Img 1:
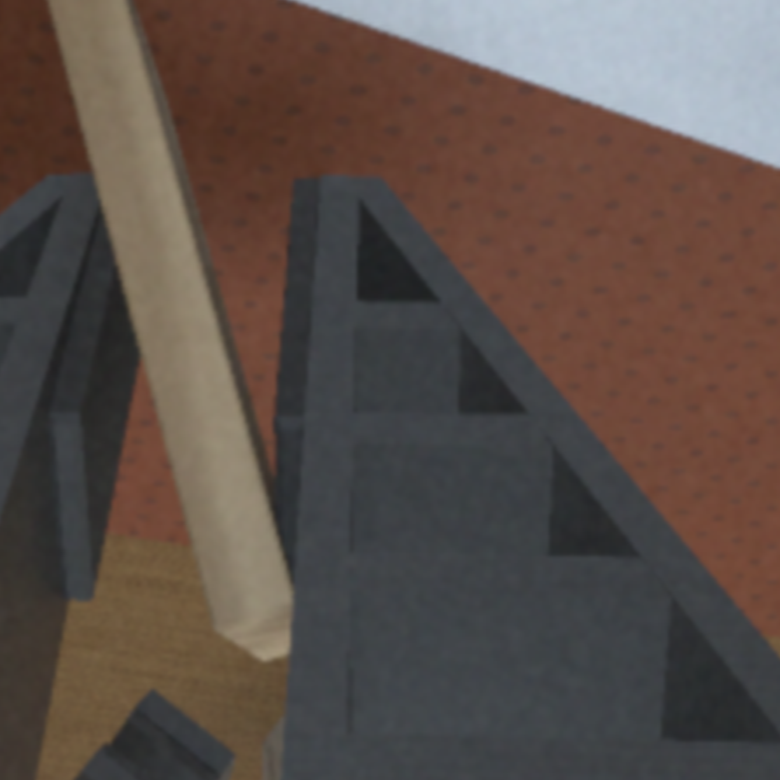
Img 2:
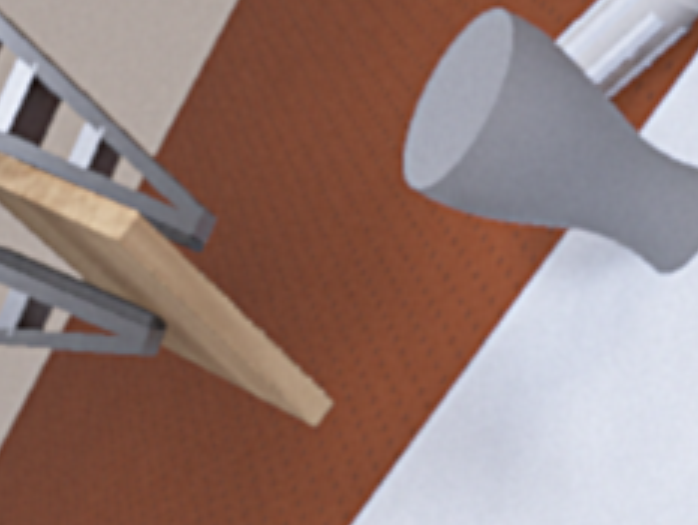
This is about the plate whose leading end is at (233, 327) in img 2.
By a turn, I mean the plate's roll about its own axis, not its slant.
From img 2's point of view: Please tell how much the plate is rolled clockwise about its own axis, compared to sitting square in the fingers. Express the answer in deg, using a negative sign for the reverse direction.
18
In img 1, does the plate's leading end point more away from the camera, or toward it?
away
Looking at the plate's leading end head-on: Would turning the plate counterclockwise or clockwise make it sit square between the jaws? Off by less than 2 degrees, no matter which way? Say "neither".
counterclockwise
